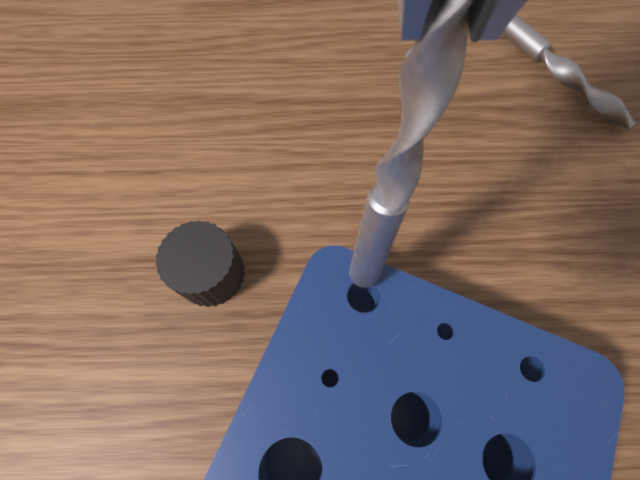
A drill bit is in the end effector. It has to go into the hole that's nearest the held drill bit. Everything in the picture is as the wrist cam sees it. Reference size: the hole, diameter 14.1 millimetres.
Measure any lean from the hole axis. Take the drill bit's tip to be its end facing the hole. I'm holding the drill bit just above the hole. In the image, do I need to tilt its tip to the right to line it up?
Yes

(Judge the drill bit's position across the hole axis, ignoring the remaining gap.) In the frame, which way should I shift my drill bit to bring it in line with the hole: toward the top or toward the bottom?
bottom

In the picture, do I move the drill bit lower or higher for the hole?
Move it lower in the picture.

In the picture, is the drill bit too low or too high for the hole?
It's too high in the picture.

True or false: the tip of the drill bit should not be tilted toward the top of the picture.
False

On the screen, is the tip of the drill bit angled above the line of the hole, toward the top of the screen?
No

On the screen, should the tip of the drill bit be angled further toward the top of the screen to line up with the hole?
Yes
